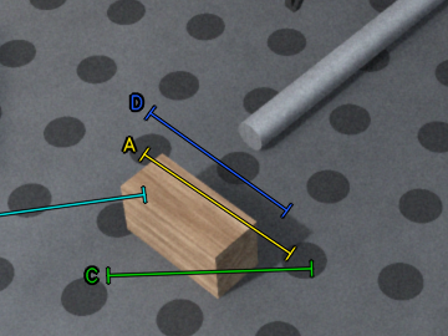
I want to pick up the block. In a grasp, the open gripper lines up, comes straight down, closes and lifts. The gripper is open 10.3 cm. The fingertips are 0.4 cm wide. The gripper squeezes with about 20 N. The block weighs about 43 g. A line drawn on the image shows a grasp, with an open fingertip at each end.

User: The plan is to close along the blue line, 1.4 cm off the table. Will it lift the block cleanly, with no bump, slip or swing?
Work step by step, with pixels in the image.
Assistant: Open fingertips: (150, 113) and (286, 210)
Way in: clear.
Between the pads: nothing. They close 2.6 cm to the side of it.
Answer: No
